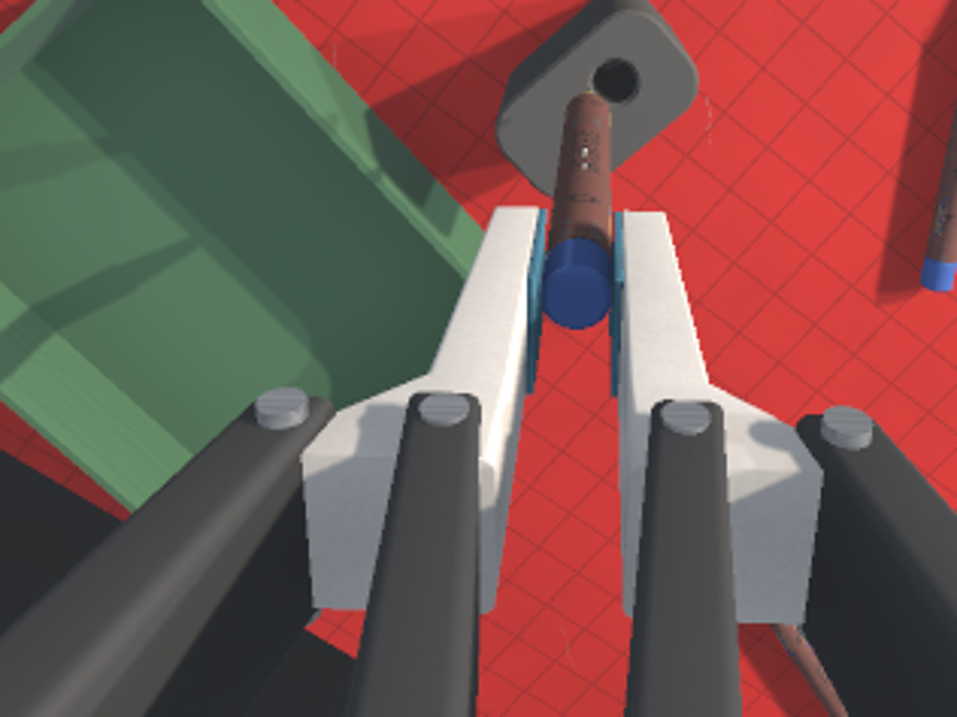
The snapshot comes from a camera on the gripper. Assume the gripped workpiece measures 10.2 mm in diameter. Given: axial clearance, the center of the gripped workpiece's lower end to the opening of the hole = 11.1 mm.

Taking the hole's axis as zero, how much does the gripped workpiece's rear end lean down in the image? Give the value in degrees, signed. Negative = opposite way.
2

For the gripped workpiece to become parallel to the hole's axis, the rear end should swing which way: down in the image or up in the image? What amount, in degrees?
2 degrees up

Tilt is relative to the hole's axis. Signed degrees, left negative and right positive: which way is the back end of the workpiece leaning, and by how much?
-2°

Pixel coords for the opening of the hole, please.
(614, 83)

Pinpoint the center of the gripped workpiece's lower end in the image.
(589, 91)

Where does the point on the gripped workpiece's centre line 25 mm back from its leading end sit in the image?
(587, 120)

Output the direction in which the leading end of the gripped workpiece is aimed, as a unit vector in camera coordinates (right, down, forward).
[0.01, -0.32, 0.95]

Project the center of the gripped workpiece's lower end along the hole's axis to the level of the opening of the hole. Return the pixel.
(588, 81)

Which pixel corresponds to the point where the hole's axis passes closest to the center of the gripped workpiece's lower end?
(616, 92)

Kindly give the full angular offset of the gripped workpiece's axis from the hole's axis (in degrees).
3
